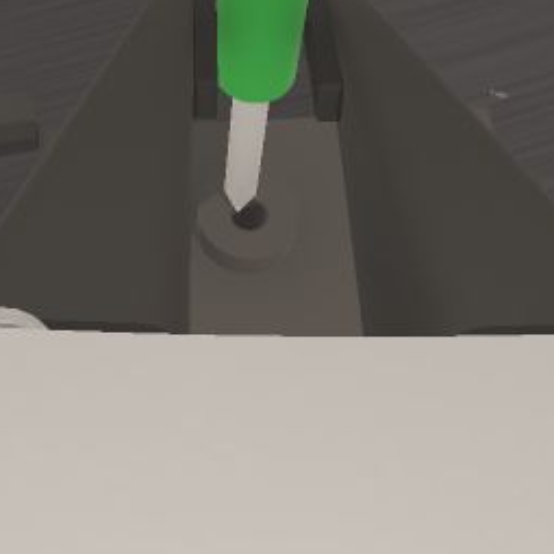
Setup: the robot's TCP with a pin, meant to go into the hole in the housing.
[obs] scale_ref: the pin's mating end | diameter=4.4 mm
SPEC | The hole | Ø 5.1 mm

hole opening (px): [248, 212]
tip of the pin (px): [238, 209]
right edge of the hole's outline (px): [266, 216]
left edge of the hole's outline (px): [231, 209]
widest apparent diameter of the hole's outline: 35 px
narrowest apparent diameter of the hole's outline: 31 px
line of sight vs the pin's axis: 27 degrees
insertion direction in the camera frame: [-0.05, 0.56, 0.83]
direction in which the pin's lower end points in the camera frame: [-0.02, 0.56, 0.83]
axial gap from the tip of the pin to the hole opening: 1.1 mm

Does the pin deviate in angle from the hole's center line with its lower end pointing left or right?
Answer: right

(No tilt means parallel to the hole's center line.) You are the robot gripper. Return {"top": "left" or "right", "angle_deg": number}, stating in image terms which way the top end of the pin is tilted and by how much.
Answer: {"top": "left", "angle_deg": 2}
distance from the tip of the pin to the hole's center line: 1.6 mm
